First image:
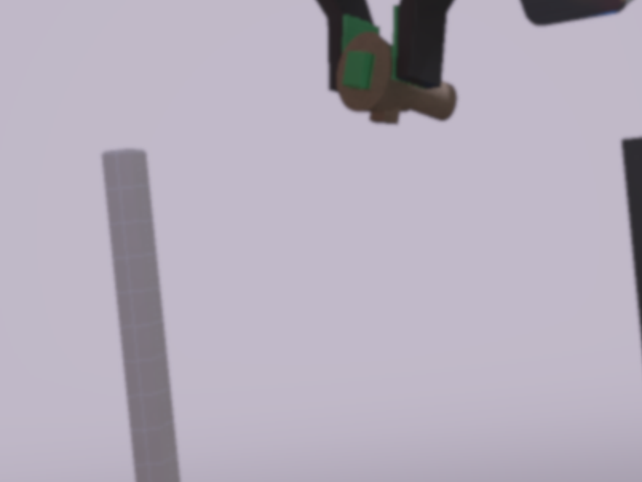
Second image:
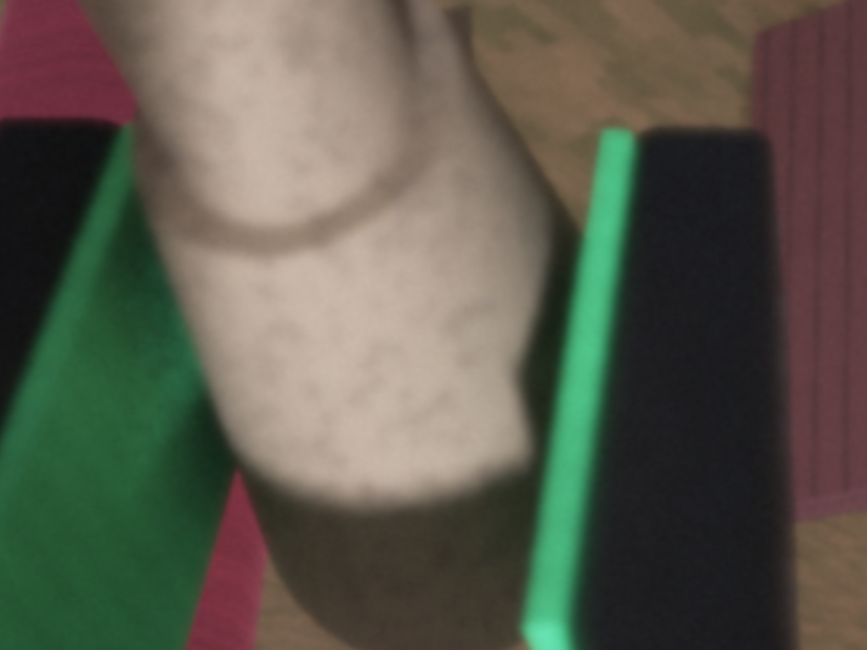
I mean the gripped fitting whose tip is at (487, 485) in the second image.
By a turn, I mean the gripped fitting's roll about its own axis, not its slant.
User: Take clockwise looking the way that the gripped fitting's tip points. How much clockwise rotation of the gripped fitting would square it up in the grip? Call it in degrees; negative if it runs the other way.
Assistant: 10
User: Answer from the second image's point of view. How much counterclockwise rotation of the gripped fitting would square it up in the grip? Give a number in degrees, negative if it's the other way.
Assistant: -10
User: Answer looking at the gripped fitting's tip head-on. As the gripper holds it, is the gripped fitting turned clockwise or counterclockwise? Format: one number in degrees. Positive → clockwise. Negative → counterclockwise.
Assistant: 10
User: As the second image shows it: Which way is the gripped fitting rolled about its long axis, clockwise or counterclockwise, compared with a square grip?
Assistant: counterclockwise
